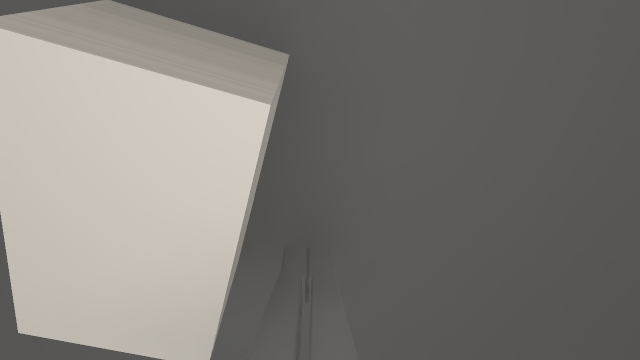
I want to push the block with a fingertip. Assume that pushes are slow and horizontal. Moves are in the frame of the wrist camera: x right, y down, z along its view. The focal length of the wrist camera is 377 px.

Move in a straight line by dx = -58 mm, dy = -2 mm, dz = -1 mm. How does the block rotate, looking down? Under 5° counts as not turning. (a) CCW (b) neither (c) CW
c
